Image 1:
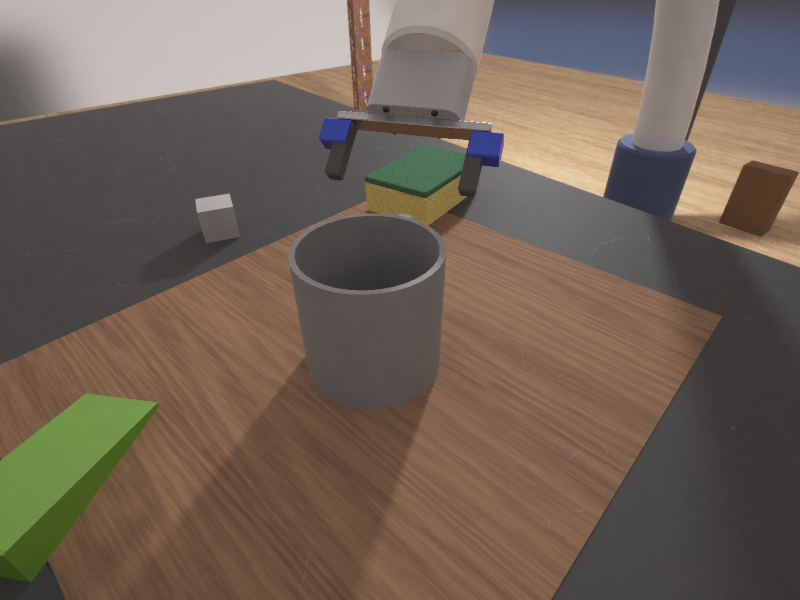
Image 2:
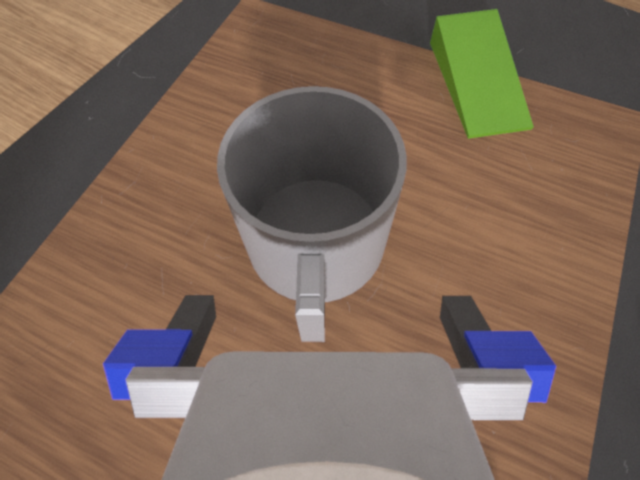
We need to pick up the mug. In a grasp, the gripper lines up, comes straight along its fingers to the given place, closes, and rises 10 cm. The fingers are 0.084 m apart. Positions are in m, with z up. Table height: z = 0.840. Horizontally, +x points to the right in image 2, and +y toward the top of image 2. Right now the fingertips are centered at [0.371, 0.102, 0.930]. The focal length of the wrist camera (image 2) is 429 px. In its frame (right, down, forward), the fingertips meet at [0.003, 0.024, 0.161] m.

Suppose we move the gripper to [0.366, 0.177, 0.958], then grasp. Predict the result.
The fingers miss it, and close on air.
